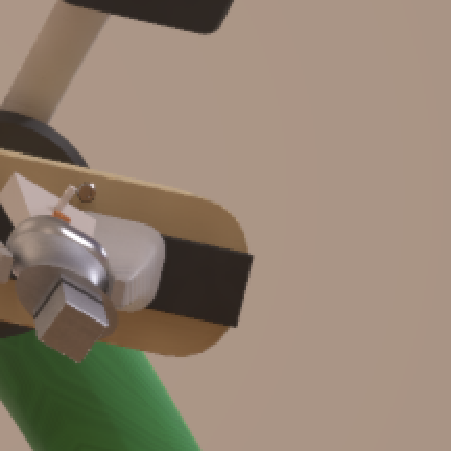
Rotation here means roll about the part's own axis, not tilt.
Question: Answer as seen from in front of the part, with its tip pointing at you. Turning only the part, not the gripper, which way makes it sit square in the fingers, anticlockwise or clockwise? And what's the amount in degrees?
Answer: 19° anticlockwise
